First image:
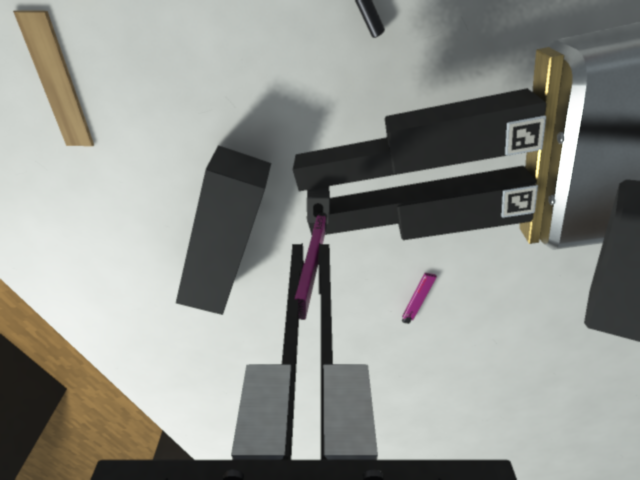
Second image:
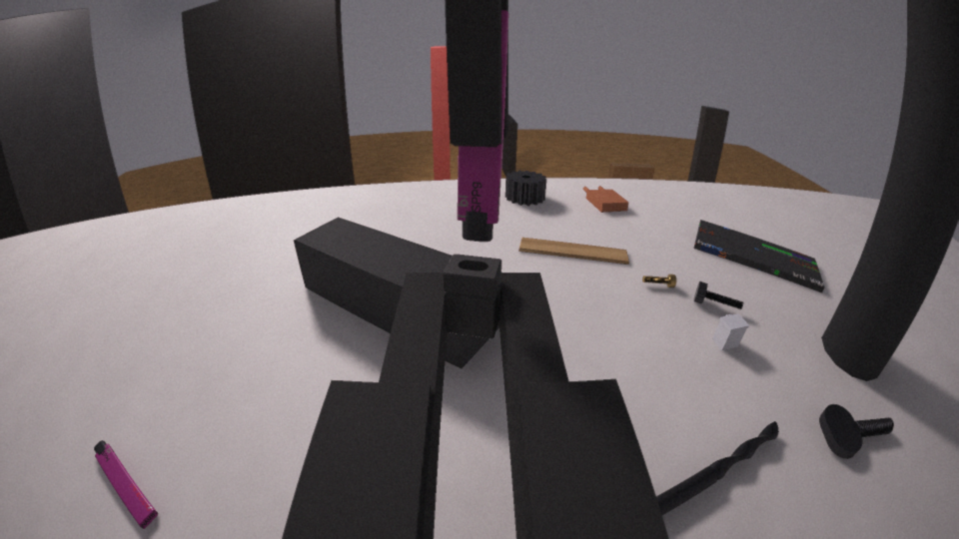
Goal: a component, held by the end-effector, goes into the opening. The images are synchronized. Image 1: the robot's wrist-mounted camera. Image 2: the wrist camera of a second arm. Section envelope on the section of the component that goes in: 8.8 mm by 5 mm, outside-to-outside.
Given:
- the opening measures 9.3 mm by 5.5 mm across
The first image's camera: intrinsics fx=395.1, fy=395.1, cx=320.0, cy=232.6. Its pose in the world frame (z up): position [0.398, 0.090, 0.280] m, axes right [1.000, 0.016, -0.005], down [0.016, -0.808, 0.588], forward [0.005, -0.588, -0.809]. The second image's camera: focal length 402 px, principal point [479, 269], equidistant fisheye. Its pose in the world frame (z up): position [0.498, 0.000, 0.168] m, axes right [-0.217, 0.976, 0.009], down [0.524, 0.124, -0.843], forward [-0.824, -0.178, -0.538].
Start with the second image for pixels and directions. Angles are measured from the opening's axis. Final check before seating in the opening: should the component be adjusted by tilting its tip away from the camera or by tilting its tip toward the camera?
It should be adjusted by tilting its tip 7° away from the camera.
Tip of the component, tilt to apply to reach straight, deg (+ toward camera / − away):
-7°
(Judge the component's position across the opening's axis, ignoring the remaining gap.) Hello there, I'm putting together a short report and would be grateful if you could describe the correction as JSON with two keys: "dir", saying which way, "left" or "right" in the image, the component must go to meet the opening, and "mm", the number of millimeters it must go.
{"dir": "left", "mm": 1.3}
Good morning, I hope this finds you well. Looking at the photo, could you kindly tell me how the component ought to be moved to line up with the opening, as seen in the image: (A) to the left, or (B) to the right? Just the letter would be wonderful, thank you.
A
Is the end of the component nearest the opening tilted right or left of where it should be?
left
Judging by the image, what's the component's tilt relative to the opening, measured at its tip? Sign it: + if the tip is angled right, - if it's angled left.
-2°
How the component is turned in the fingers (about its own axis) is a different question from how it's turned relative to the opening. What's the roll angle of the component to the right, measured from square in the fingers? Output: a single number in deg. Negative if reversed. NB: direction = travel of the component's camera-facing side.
0
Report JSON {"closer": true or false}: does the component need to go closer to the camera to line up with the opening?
{"closer": false}
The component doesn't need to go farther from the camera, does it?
Yes, it does.
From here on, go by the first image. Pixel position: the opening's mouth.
[318, 210]
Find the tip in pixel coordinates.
[322, 219]
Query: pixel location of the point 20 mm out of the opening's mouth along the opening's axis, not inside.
[317, 233]
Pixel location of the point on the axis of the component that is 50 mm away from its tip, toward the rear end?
[305, 287]
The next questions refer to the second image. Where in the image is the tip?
[477, 238]
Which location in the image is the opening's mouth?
[473, 265]
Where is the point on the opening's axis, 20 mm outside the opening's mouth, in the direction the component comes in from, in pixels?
[472, 204]
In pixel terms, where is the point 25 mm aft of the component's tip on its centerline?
[480, 149]
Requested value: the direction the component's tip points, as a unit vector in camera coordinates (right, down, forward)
[-0.04, 0.91, 0.42]
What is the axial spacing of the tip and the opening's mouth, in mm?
10.6 mm
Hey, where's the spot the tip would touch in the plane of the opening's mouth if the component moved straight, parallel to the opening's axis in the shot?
[477, 270]
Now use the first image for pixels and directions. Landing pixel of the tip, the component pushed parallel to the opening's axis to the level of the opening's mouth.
[322, 207]
